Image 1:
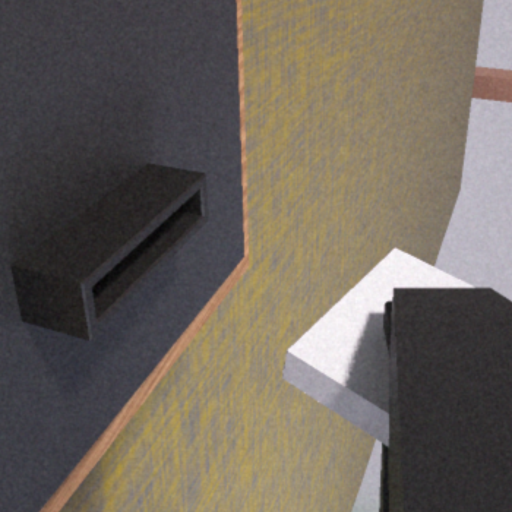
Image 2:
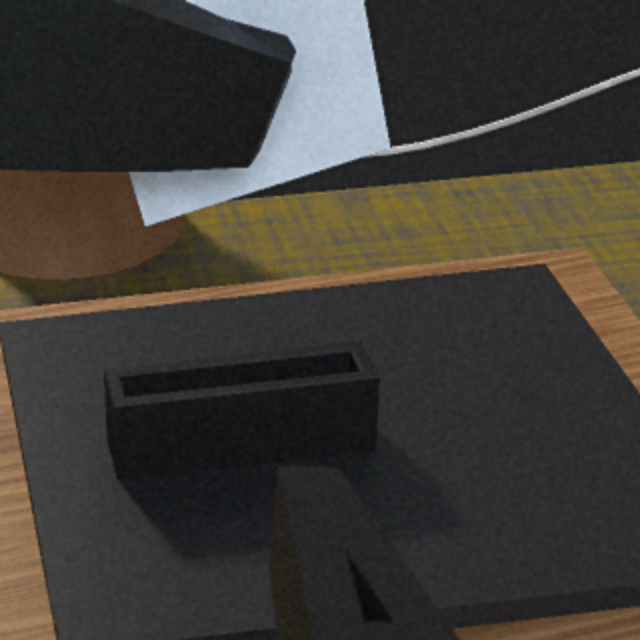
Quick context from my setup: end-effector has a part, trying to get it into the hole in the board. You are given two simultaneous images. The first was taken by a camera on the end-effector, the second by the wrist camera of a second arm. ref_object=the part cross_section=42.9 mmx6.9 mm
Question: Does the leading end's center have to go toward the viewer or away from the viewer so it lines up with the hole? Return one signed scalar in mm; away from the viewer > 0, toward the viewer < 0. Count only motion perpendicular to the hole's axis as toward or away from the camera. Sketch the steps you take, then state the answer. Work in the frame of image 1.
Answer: Image 1: leading end at [344, 305], hole at [156, 247]
Image 2: leading end at [262, 176], hole at [240, 372]
Let g be the gap along the axis, d the offset away from image 1's camera, and s the offset downward in image 1
s ≈ 3.3 mm
In image 1 it looks 39.8 mm out along the axis: 0.88 g + 0.48 d - 0.01 s = 39.8
In image 2 it looks 3.8 mm across the axis (right is positive): 0.9 d - 0.43 s = 3.8
Solving: g = 42.1 mm, d = 5.8 mm
Answer: -5.8

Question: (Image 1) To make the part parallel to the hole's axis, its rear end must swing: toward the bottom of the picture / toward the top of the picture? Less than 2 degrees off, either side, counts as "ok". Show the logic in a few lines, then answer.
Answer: Leading end at [344, 305]
10 mm back along its center line: [386, 329]
If it were straight, that would be at [392, 316]
The difference has a component of 13.6 px toward the bottom of the picture
At about 5.12 px/mm, that's 13.6 / 5.12 = 2.7 mm
Its rear end leans asin(2.7 / 10) = 16° that way, so its leading end points toward the top of the picture
Answer: up

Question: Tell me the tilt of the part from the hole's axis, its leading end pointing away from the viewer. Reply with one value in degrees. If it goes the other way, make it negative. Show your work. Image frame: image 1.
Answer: If it were straight, the part would be seen about 78° from end-on
It's seen about 73° from end-on
Its rear end leans 78 - 73 = 5° toward the viewer, so its leading end points away from the viewer
Answer: 5
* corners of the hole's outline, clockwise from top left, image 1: [93, 287], [202, 188], [203, 216], [98, 320]
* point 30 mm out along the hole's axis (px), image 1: [284, 275]
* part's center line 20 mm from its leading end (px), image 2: [239, 79]
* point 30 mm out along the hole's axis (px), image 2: [240, 226]
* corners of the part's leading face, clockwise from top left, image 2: [138, 204], [379, 126], [390, 148], [145, 227]
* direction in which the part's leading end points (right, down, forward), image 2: [0.27, 0.68, 0.68]
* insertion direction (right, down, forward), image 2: [0.06, 0.82, 0.57]
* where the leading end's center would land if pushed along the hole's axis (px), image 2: [260, 387]
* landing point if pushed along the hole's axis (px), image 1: [164, 264]

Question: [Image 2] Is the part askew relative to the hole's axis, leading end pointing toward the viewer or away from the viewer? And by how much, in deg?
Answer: away, 12 degrees

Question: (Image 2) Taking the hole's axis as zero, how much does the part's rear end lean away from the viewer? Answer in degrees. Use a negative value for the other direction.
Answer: -12
